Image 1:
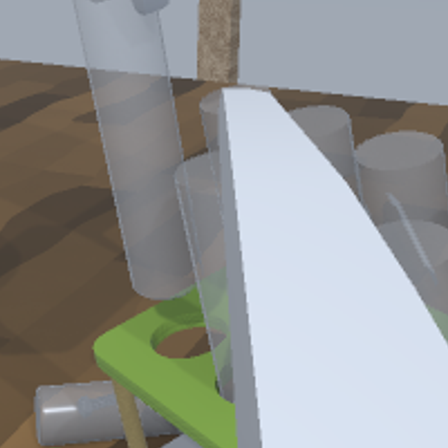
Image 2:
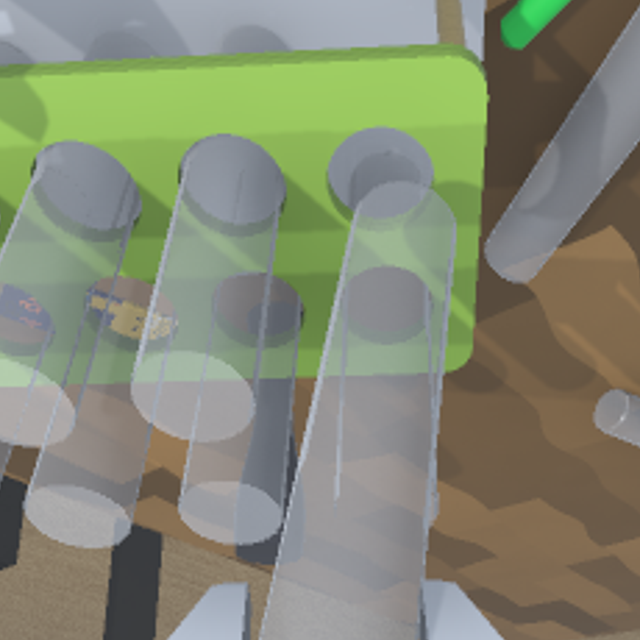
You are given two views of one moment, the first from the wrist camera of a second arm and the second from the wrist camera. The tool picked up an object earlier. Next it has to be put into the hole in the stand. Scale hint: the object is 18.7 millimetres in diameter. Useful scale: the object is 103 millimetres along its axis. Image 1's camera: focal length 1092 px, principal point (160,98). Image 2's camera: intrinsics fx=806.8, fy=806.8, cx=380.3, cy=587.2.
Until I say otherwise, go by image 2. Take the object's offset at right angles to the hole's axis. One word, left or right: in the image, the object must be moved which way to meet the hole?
left
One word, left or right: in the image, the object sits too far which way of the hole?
right
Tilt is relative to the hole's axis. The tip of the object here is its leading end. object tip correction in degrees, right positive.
-6
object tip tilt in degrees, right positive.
6
